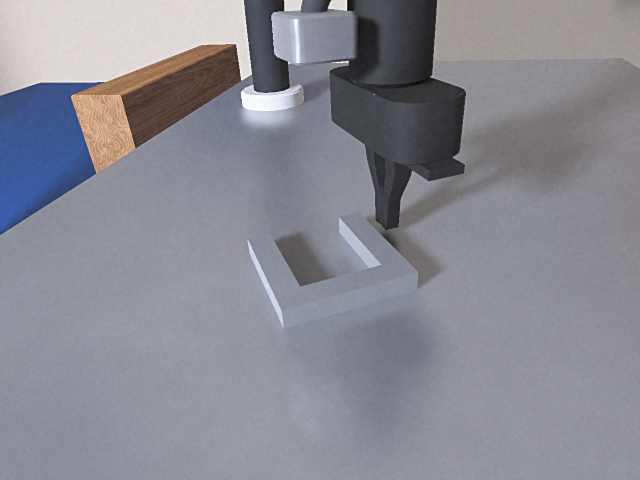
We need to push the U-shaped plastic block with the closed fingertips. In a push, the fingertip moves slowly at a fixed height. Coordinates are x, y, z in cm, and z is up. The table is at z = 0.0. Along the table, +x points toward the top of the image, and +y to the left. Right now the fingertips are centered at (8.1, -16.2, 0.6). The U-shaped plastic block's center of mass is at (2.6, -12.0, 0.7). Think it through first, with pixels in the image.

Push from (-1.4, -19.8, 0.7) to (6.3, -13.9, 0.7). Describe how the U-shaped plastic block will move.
Center of mass: (331, 268)
Path: (474, 302) to (358, 236)
Looking along the push, its line passes 3.8 cm right of the center of mass.
Pushing on the right turns it counterclockwise.
Answer: It slides, and turns counterclockwise by about 10° (seen from above).
